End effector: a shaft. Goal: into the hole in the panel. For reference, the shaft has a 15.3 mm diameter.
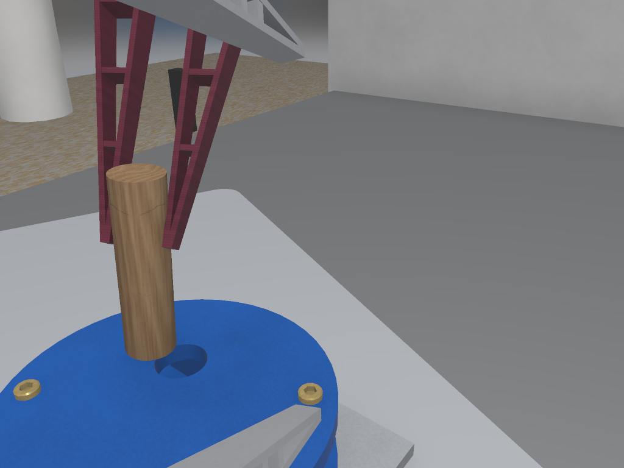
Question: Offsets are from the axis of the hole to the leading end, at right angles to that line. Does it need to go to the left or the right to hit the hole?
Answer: right

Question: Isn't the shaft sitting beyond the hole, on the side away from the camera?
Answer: Yes

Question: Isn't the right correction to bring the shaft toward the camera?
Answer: Yes

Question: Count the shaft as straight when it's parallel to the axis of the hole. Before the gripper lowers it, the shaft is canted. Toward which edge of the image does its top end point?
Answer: Right

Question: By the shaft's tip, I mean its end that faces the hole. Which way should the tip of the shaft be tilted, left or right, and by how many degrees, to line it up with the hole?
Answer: Right, 4 degrees
